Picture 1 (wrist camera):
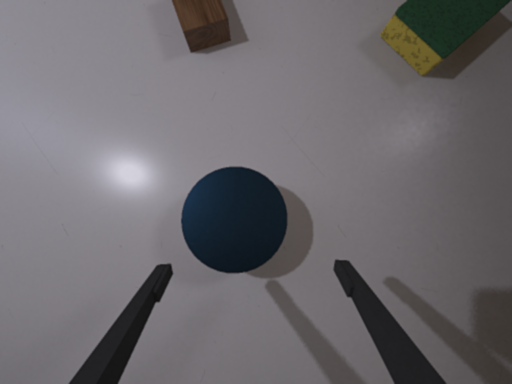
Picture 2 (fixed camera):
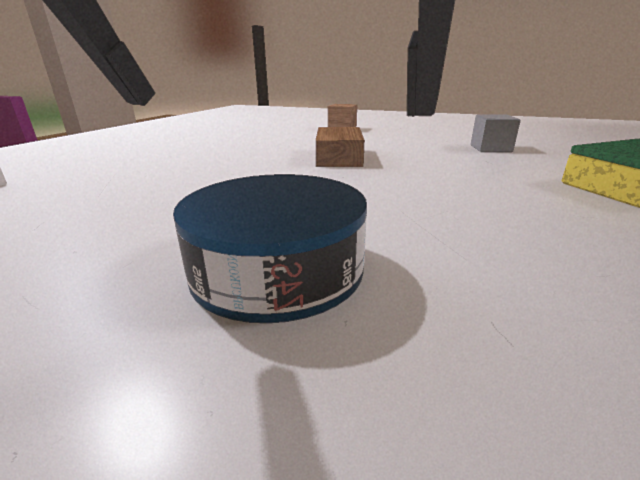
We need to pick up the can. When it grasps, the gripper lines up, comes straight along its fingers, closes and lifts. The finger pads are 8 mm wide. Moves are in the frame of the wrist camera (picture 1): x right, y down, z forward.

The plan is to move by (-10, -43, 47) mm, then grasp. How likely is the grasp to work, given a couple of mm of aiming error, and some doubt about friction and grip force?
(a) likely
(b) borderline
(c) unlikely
c
